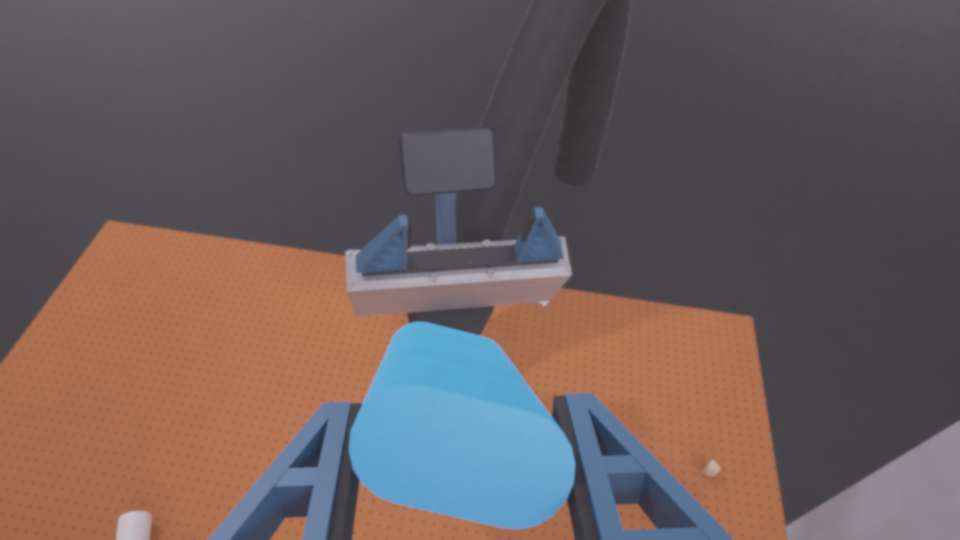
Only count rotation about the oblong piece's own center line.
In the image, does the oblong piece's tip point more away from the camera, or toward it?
Away

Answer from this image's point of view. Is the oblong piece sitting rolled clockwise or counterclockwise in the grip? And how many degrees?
16° clockwise

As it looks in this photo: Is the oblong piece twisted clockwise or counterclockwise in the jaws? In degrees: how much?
16° clockwise

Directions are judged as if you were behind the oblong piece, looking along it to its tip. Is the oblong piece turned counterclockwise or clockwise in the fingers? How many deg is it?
16° clockwise
